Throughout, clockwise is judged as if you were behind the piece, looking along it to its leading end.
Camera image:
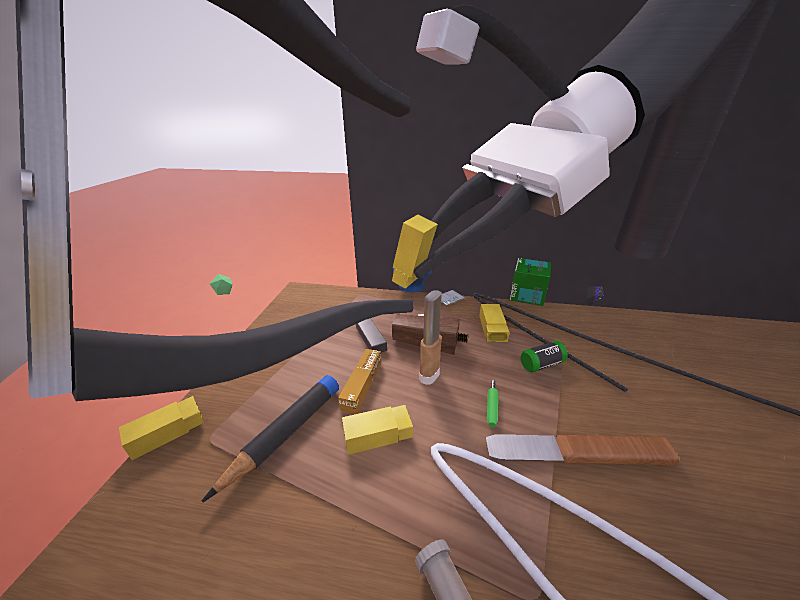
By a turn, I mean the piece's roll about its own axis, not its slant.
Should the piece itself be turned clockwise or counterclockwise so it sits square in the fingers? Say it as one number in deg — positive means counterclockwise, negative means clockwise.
-32

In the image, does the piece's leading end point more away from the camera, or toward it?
away
